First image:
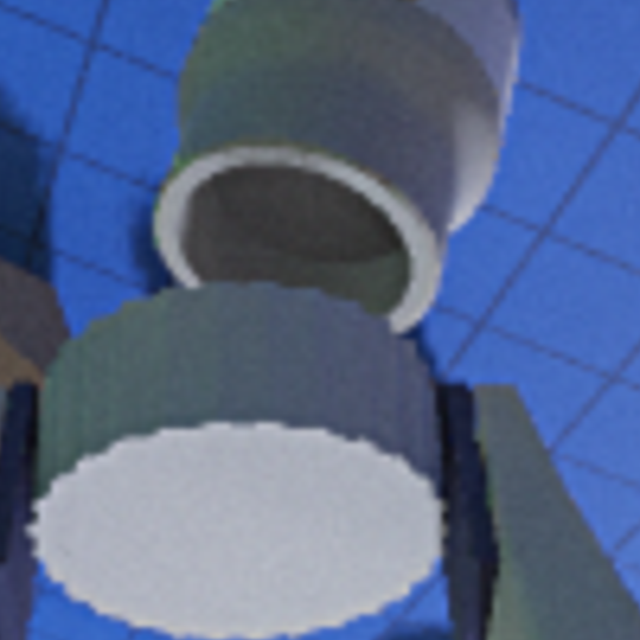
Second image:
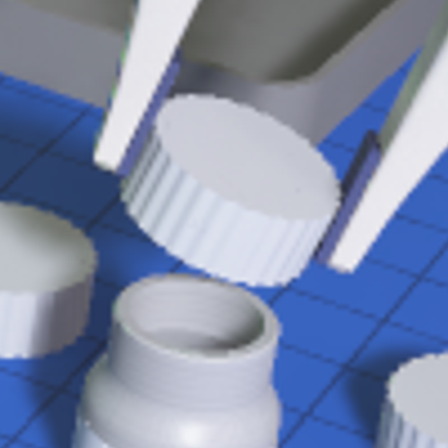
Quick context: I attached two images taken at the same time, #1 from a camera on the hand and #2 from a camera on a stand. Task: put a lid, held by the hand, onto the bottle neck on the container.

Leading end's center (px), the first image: (238, 409)
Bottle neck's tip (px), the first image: (292, 253)
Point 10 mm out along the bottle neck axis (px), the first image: (267, 328)
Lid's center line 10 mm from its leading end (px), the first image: (239, 501)
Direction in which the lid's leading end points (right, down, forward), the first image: [-0.02, -0.68, 0.74]
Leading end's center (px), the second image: (213, 221)
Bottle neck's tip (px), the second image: (197, 315)
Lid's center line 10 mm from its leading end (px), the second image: (237, 176)
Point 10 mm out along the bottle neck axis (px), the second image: (206, 267)
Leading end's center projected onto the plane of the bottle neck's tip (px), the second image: (195, 316)
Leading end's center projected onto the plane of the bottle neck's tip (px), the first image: (290, 256)
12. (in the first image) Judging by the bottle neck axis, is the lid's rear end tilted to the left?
No
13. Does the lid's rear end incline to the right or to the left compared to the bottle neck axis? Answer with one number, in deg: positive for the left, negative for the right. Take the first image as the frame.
-15.7
